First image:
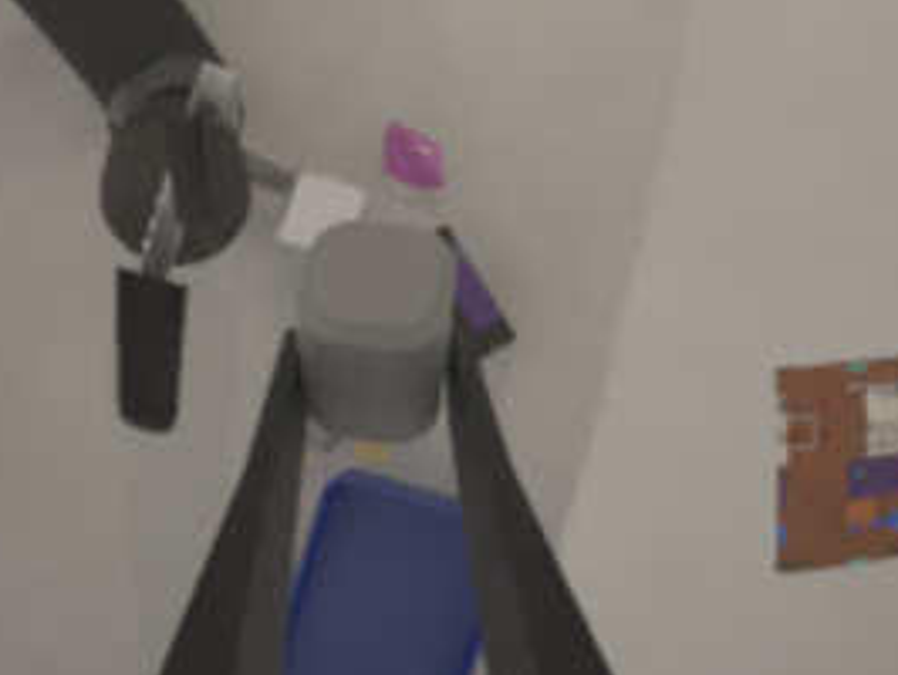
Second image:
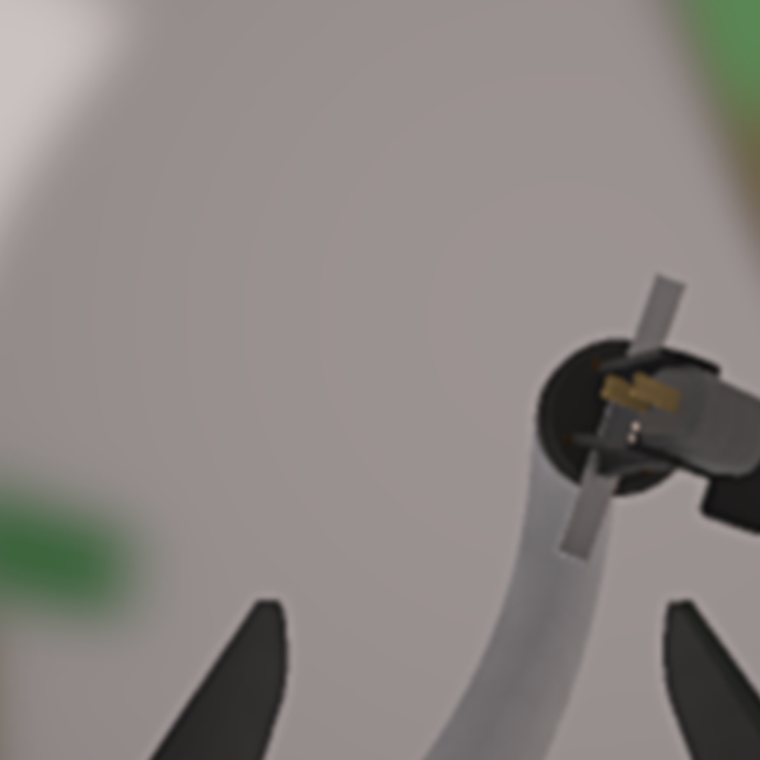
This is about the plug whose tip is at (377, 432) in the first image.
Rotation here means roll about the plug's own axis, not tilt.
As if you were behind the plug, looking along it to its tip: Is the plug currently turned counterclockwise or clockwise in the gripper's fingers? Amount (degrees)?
9.8° clockwise
